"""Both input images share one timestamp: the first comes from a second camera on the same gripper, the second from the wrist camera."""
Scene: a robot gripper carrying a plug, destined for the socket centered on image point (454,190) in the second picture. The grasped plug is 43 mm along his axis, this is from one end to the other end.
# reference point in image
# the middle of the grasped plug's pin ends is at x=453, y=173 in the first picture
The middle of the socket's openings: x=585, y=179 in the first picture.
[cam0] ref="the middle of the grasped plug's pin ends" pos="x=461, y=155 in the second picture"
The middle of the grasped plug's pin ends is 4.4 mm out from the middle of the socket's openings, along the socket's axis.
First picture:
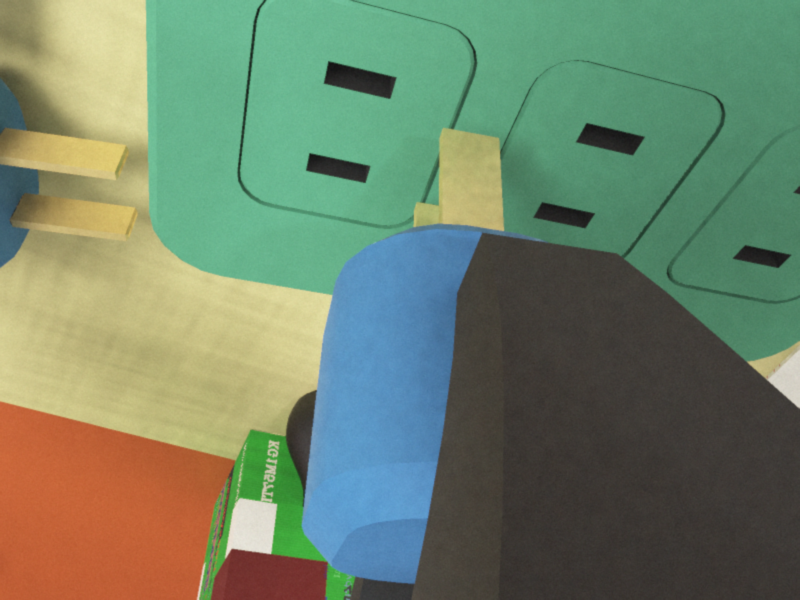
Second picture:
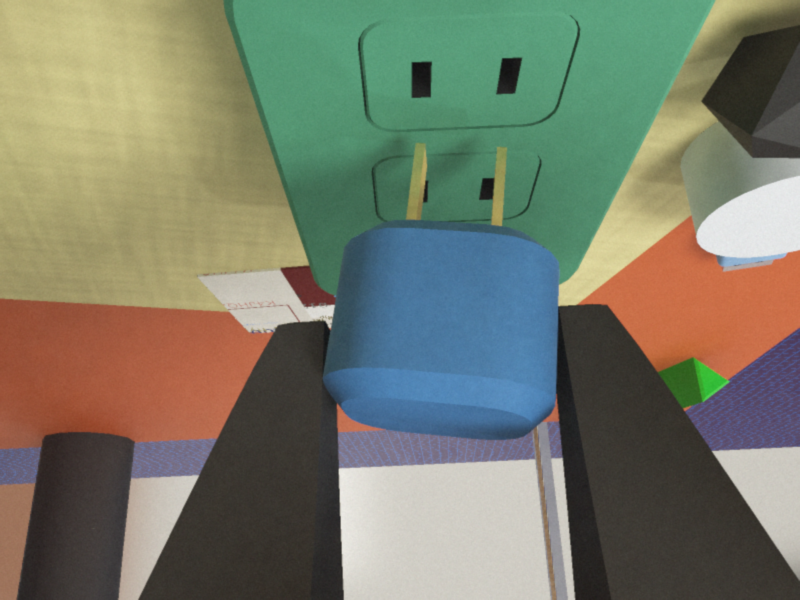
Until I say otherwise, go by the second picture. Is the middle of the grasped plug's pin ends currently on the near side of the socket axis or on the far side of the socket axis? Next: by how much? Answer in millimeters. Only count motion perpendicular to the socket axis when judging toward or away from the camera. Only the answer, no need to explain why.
Near side, 18 mm
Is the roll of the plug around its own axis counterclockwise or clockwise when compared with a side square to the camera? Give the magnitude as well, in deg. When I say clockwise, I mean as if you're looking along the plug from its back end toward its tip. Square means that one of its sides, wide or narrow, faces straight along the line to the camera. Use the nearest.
Counterclockwise, 2.9 deg
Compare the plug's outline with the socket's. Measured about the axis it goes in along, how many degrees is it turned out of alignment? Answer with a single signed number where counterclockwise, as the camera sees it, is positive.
+3.2 degrees
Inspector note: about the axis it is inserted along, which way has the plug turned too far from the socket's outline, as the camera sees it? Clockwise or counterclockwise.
counterclockwise
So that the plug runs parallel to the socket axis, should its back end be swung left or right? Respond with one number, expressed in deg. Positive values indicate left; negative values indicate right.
-8.6
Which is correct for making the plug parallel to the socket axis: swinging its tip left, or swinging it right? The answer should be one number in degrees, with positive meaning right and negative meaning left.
-8.6
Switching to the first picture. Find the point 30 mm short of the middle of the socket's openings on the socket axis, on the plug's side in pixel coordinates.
x=639, y=377
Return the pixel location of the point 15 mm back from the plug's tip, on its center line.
x=454, y=280
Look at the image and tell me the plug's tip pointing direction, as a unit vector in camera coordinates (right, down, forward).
[0.04, -0.85, 0.53]
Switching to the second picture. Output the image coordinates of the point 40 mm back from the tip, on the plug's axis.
x=437, y=397
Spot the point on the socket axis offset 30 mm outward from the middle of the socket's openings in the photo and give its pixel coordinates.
x=466, y=342
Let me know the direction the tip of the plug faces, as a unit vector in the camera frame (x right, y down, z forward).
[0.11, -0.92, 0.38]
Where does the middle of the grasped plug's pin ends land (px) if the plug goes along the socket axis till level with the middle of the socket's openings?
x=459, y=132
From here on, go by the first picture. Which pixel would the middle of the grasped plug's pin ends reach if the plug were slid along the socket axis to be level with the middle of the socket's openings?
x=451, y=150
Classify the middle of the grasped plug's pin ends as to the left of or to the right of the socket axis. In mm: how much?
Left, 15 mm
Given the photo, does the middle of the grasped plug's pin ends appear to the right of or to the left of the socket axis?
Left
